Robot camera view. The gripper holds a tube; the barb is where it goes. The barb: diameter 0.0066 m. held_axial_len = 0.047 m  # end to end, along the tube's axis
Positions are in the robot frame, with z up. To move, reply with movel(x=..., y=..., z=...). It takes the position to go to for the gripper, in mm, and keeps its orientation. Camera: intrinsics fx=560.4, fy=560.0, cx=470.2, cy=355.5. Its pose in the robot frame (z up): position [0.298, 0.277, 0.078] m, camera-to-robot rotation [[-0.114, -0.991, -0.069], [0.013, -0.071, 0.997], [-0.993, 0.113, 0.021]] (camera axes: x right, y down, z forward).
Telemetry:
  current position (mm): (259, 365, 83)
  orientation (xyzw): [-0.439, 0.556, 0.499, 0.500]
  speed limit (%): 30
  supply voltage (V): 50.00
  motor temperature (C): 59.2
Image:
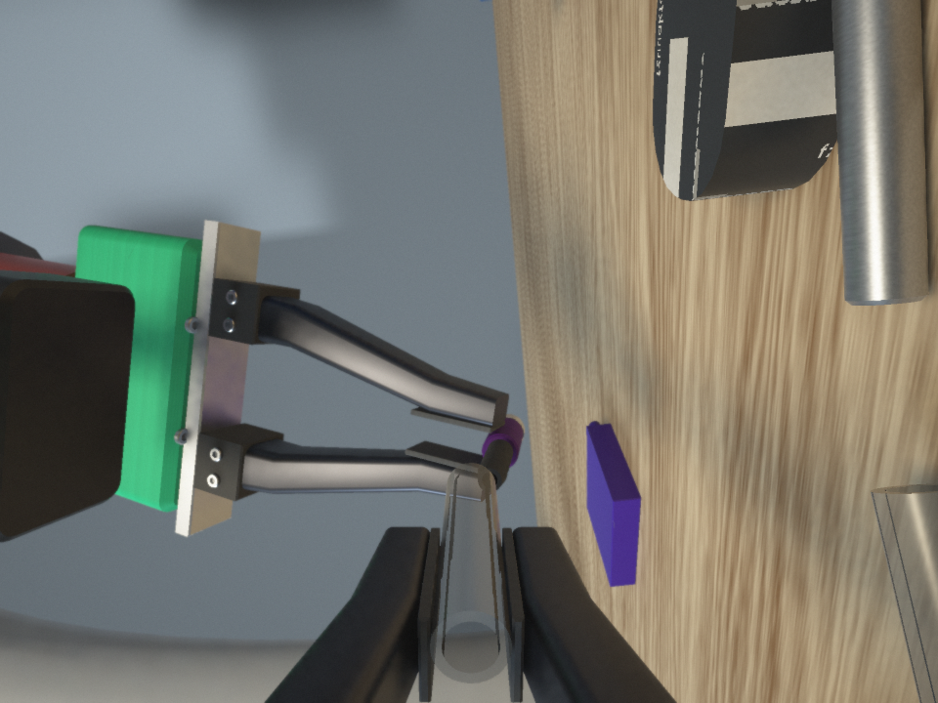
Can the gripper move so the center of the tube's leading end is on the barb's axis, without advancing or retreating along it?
movel(x=258, y=365, z=80)
